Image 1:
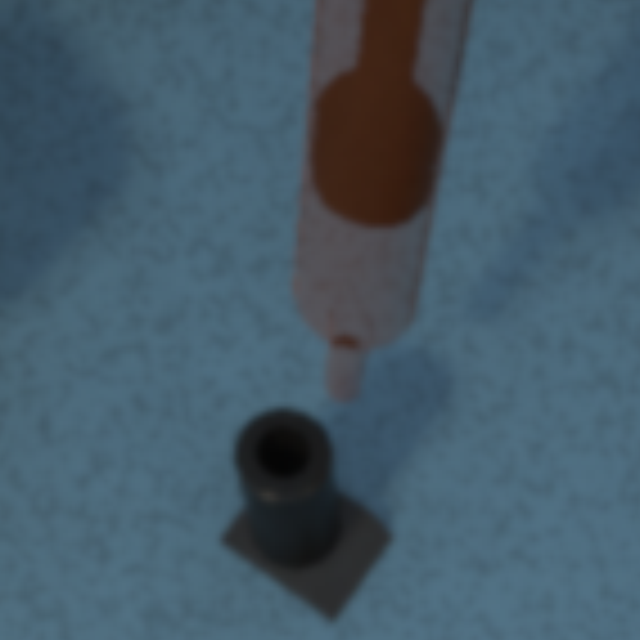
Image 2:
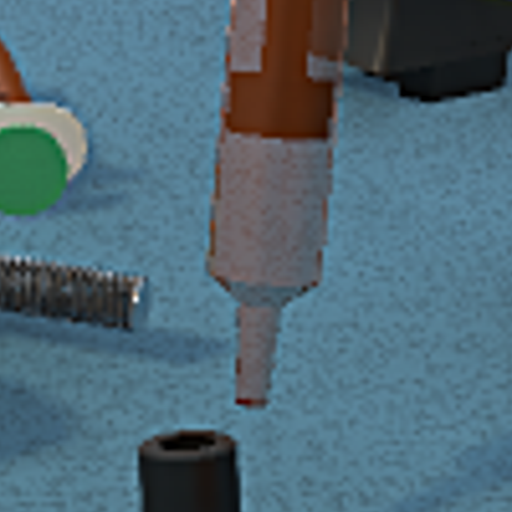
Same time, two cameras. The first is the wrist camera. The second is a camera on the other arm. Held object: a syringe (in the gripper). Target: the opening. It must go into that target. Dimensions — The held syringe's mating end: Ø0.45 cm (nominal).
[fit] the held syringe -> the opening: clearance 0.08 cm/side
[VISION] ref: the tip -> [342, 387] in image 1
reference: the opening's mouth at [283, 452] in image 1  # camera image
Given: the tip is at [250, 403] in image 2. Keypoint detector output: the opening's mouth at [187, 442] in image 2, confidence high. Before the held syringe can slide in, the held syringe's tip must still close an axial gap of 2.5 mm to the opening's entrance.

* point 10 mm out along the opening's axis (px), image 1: [274, 398]
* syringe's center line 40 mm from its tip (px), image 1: [385, 72]
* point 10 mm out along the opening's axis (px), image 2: [181, 351]
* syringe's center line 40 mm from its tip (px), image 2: [287, 29]
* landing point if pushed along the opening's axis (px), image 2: [252, 425]
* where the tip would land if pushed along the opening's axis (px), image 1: [344, 401]
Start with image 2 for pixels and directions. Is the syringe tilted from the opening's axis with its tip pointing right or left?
left
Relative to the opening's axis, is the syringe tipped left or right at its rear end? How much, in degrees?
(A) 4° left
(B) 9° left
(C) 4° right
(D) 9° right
D
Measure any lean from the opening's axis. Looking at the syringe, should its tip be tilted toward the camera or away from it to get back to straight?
away
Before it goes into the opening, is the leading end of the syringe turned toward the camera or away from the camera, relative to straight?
toward
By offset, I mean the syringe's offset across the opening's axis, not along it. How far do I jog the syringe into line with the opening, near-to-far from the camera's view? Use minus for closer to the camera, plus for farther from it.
-5 mm
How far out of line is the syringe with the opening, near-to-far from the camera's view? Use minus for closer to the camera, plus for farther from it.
+5 mm
